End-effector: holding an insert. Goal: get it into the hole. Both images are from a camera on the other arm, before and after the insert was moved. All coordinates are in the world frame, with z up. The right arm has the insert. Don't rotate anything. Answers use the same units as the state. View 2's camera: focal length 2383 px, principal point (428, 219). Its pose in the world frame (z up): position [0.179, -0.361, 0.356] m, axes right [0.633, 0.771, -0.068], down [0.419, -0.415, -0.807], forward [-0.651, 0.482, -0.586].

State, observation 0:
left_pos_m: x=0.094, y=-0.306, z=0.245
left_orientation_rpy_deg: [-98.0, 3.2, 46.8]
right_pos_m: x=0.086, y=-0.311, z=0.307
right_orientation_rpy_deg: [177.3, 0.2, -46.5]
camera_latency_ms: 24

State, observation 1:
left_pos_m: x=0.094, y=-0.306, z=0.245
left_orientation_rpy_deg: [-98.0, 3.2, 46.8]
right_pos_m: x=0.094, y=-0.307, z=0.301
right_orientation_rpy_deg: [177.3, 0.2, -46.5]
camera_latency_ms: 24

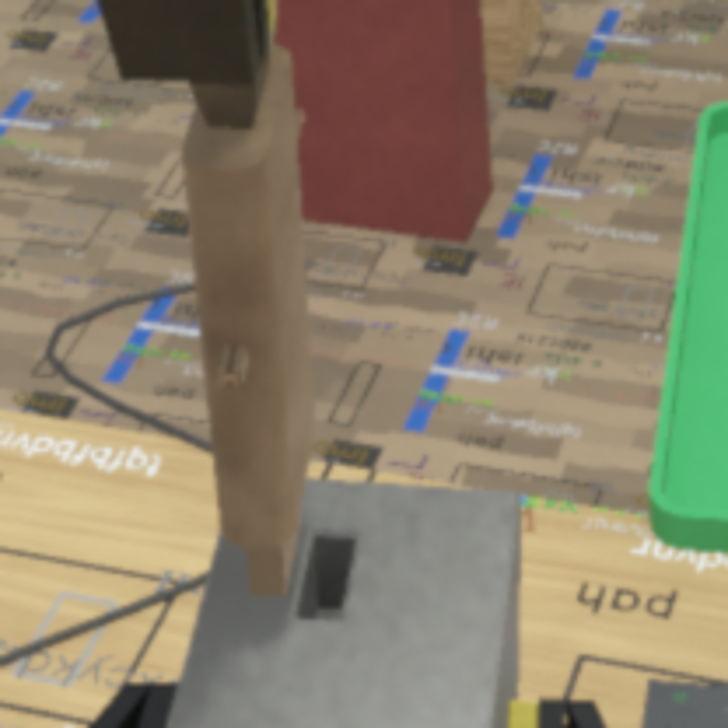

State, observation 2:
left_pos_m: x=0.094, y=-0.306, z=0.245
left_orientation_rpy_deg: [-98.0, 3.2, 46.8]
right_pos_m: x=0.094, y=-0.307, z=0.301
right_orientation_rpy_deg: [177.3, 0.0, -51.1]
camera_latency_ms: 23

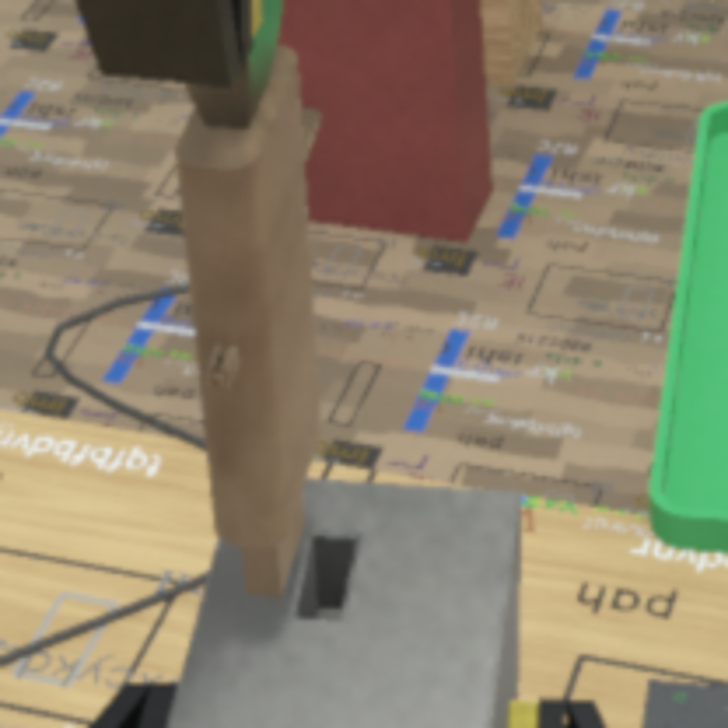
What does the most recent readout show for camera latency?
23 ms
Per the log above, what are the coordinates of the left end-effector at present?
x=0.094, y=-0.306, z=0.245
